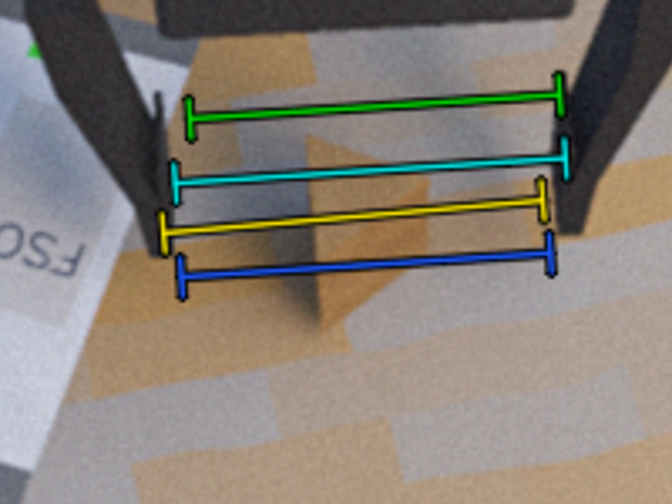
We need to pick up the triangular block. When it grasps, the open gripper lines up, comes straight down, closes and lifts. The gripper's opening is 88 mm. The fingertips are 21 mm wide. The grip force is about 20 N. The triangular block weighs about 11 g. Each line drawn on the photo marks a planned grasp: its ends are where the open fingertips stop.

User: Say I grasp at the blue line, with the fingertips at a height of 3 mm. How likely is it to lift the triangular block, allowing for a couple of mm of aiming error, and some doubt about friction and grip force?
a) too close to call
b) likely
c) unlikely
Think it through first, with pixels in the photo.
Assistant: Open fingertips: [181, 276] and [550, 253]
Way in: clear.
The fingers overlap it by 37 mm from their tips.
Width at the pads: 26 mm
Once gripped, the pads press on it head-on.
Weight: about 11 g
Center of mass: [351, 229], 3 mm horizontally from the middle of where it's gripped
The pads can hold that.
Answer: b
